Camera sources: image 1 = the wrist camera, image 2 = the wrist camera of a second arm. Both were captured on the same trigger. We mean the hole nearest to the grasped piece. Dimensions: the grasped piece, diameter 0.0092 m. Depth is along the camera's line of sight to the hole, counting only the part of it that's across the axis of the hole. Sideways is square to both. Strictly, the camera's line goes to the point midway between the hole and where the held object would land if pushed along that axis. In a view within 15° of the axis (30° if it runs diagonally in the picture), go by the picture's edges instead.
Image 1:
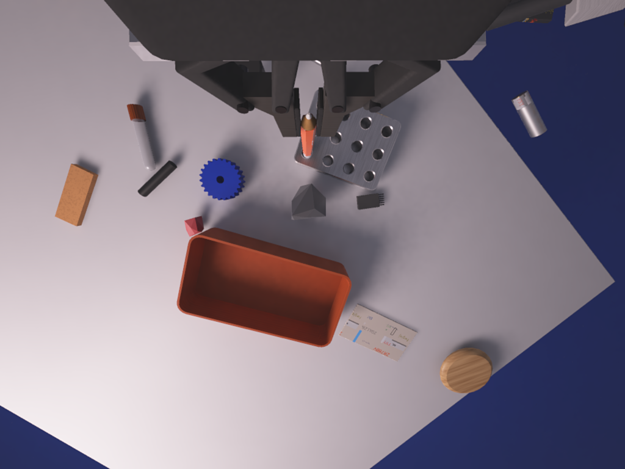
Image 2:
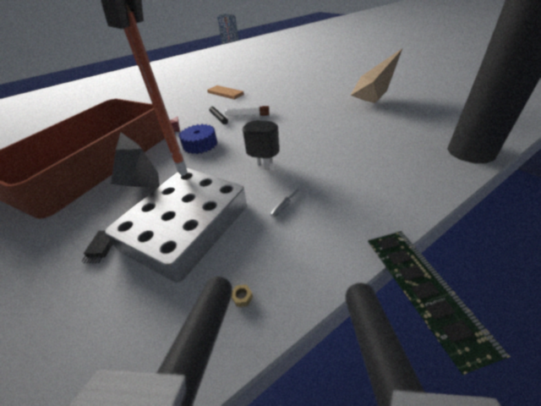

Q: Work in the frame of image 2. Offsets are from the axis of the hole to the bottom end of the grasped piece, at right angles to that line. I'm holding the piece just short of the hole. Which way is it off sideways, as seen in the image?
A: Left.
